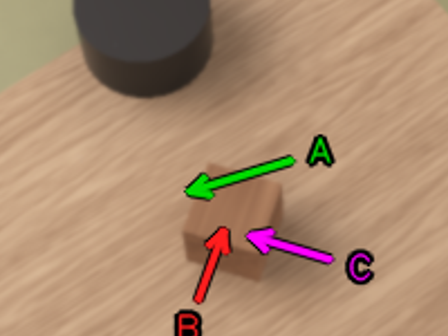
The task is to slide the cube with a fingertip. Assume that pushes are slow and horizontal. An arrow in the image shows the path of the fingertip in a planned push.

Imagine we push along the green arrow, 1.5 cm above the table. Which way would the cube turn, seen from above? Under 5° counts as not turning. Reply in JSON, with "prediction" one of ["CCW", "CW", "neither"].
{"prediction": "CCW"}
